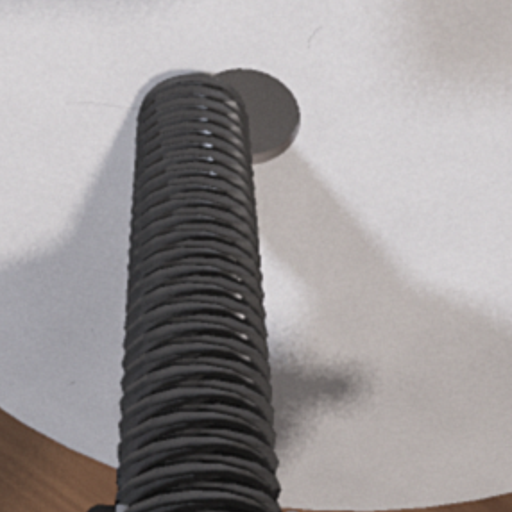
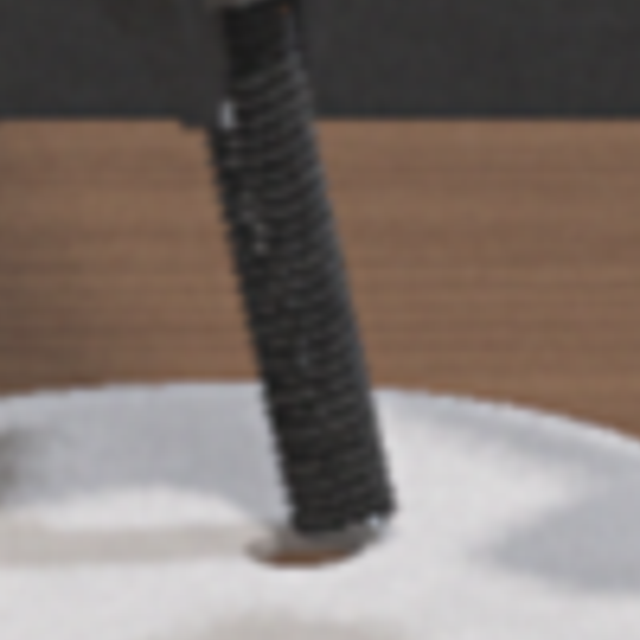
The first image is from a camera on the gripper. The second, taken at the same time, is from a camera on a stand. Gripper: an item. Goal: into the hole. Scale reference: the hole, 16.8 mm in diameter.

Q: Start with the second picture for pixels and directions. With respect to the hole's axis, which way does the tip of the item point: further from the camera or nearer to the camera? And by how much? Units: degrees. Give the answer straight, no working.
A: Further, 0.5°

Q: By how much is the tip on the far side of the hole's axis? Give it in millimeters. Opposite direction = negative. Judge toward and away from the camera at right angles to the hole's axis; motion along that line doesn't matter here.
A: 4.5

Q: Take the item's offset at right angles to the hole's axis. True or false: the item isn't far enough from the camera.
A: False

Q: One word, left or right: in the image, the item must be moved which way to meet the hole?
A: left

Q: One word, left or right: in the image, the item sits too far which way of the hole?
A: right

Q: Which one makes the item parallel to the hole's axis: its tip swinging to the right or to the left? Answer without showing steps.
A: Left

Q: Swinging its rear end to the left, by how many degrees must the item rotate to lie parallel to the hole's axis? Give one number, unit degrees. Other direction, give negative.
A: -9.7
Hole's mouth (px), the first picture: (243, 118)
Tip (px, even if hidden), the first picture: (192, 115)
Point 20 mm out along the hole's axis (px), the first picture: (234, 202)
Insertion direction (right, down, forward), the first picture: [0.05, -0.57, 0.82]
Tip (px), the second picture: (345, 520)
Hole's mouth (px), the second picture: (304, 549)
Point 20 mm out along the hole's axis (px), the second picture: (298, 410)
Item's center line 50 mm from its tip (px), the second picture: (268, 176)
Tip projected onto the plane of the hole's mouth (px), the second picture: (346, 536)
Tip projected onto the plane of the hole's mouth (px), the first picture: (194, 106)

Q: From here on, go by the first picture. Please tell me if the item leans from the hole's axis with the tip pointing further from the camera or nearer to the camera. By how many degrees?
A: Nearer, 6.4°
